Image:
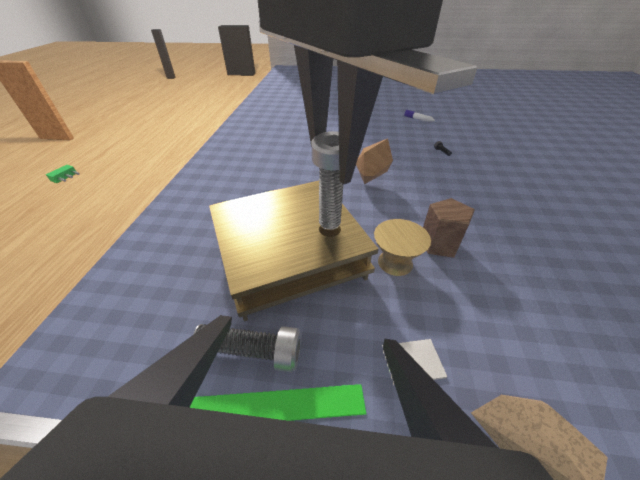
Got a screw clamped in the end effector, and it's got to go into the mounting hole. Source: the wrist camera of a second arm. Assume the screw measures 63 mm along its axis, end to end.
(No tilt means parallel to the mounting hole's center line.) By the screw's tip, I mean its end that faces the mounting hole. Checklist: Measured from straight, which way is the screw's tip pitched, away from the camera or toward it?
The tip is pitched 3.2° away from the camera.
